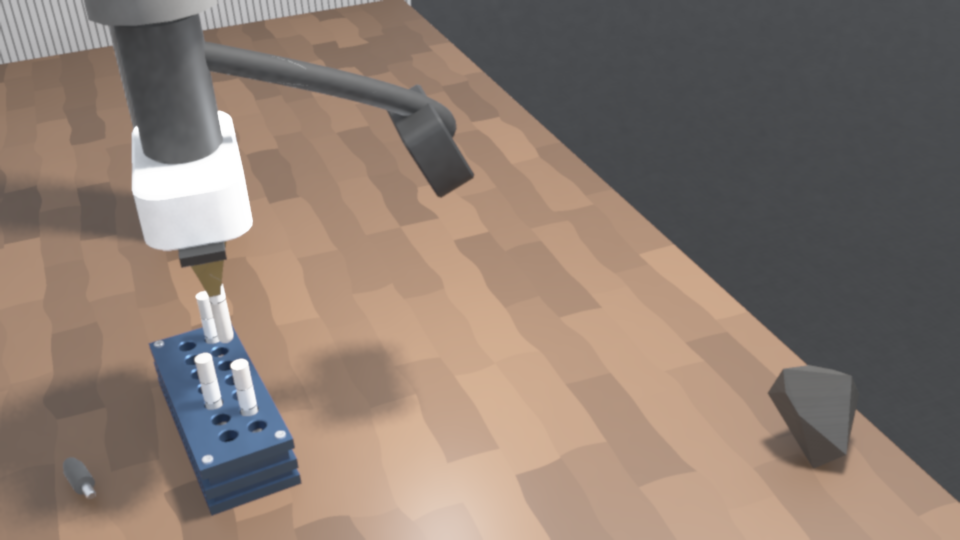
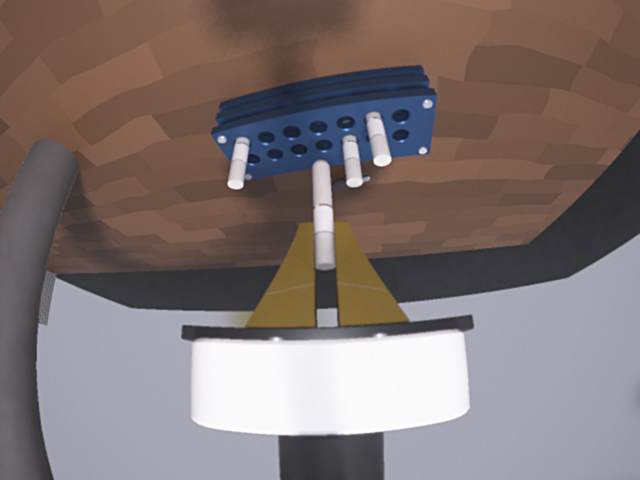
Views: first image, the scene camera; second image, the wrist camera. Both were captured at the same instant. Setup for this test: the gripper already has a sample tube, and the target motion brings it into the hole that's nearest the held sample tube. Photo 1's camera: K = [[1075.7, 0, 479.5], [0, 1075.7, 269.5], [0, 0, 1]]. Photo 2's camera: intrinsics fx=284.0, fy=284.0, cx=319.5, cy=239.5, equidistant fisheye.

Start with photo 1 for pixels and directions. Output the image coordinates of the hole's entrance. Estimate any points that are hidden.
(233, 379)

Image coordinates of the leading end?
(226, 341)

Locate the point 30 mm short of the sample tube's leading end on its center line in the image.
(216, 297)

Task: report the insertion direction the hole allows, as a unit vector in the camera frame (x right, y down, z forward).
[0.05, 0.85, 0.52]

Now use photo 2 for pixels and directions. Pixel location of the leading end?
(320, 162)

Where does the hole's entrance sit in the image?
(318, 127)

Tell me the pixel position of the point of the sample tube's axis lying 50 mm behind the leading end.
(324, 251)

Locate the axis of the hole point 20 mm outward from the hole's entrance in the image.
(319, 152)

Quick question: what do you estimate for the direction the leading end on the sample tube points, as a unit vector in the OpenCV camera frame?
[-0.04, -0.91, 0.41]

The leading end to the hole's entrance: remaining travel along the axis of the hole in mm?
27.1 mm

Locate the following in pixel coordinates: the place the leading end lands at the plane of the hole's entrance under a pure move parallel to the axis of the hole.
(319, 127)

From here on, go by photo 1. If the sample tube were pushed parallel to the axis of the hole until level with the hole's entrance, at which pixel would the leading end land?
(234, 379)

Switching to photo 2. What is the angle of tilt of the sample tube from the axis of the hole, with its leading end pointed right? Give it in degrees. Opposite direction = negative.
0

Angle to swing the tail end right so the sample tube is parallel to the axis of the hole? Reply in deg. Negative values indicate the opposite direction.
0

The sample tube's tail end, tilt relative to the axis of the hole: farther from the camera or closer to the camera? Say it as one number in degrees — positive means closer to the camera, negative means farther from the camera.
0
